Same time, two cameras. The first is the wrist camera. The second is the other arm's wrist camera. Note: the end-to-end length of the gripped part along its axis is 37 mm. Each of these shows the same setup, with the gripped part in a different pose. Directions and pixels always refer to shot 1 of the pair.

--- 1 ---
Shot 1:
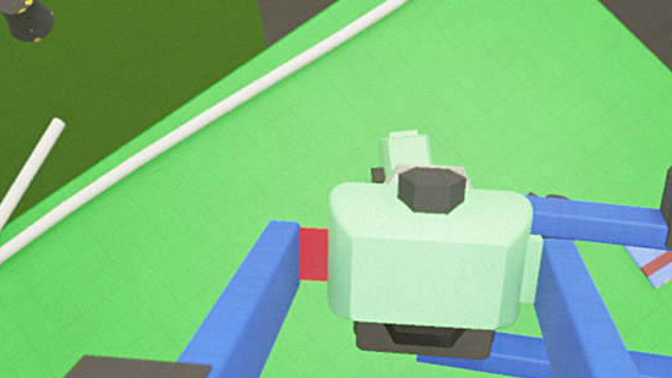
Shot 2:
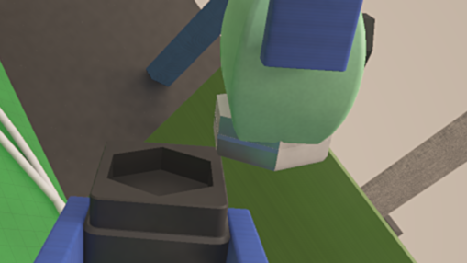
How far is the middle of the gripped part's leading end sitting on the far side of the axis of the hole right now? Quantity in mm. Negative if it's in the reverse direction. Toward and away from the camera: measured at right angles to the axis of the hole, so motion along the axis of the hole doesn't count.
-24.8

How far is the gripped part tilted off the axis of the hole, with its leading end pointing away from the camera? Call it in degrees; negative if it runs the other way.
-1

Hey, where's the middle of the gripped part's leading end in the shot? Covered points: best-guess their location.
(425, 216)

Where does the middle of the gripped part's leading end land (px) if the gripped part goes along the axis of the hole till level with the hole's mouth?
(426, 206)

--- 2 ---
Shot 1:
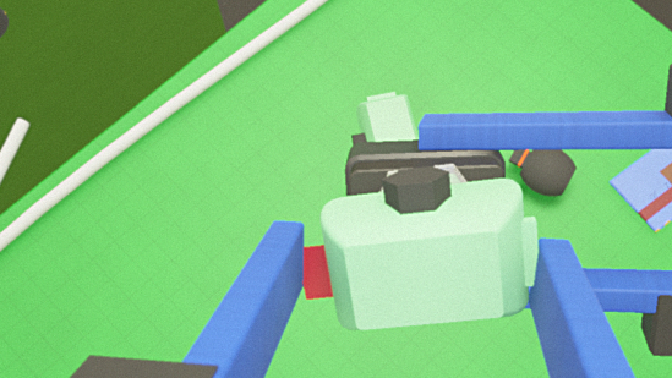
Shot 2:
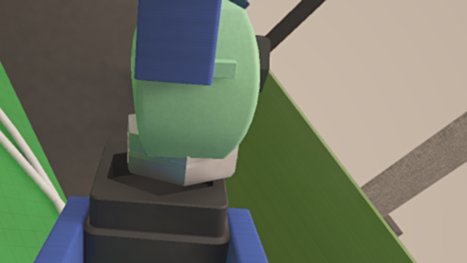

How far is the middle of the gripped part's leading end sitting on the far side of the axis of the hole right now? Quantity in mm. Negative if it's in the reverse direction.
-4.0

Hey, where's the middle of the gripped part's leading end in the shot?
(427, 219)

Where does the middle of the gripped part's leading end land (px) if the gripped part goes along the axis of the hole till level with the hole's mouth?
(426, 216)

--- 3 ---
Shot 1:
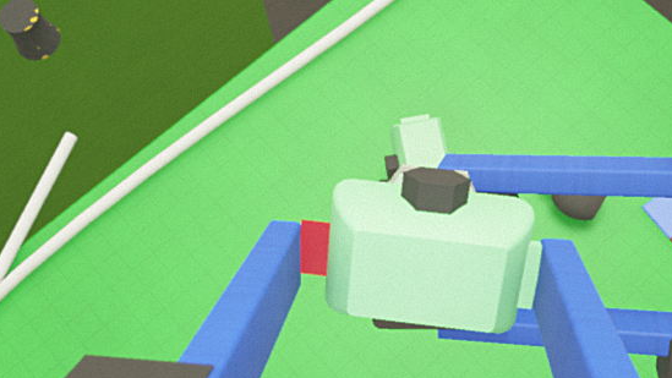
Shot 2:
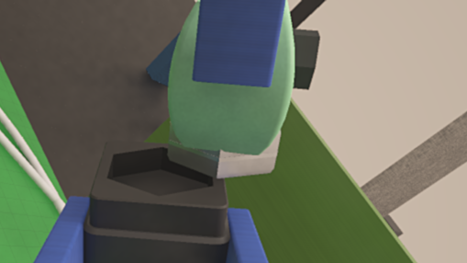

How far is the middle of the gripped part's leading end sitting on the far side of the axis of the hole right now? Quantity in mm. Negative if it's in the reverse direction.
-14.4

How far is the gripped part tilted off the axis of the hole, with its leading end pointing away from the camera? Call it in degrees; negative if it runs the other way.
0

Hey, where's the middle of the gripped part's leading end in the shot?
(427, 219)

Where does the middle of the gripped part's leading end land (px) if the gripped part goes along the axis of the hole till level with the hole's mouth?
(428, 214)

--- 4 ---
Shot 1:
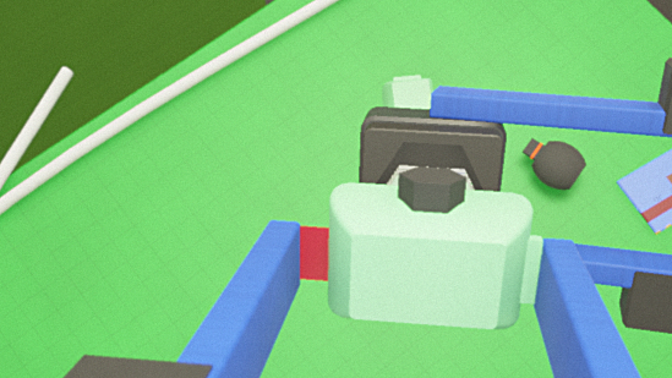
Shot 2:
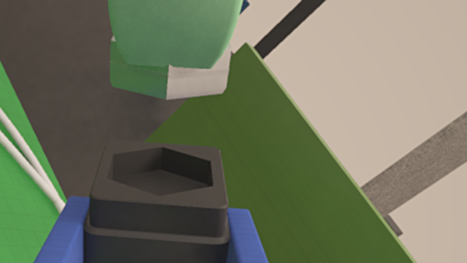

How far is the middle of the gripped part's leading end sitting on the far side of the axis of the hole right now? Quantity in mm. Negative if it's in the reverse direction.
0.0

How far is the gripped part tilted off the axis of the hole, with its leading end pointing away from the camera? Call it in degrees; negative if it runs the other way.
0

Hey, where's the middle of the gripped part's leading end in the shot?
(427, 219)

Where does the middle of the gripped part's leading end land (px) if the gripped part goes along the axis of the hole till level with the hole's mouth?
(429, 192)
